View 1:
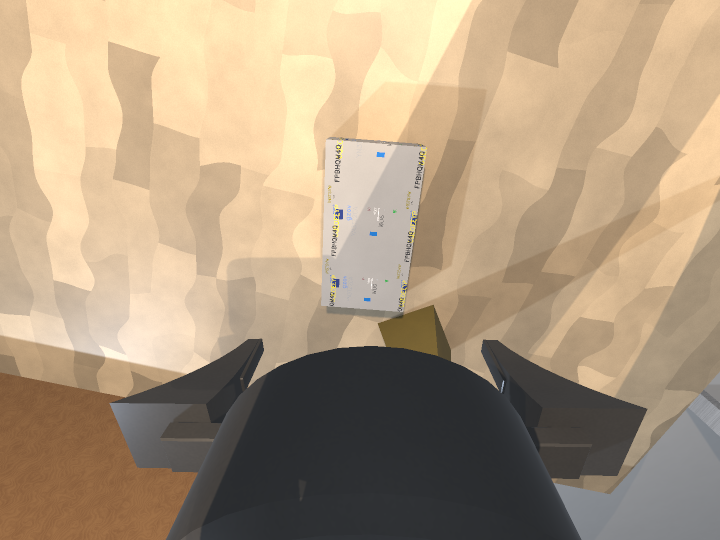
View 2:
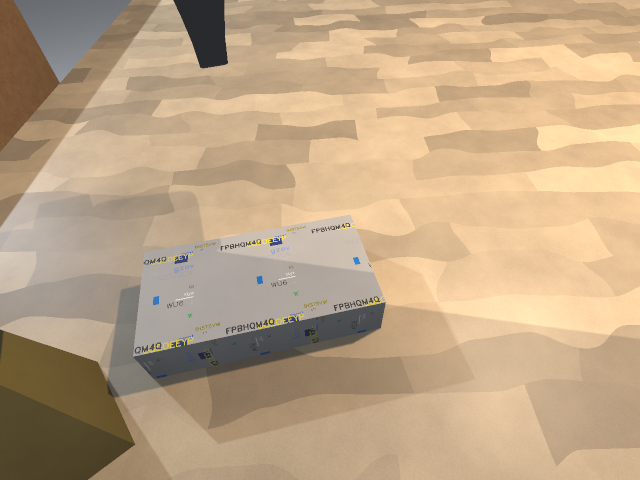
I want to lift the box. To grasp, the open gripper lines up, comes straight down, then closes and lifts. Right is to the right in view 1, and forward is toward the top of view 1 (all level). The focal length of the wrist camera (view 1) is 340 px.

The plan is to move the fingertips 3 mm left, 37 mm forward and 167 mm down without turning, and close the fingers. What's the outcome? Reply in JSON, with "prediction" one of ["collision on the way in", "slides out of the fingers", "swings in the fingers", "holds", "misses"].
{"prediction": "holds"}

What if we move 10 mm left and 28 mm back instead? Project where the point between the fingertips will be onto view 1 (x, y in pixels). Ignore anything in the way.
[348, 396]

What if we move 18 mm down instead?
[371, 320]

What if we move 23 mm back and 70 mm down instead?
[370, 305]

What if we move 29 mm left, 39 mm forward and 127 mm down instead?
[330, 185]
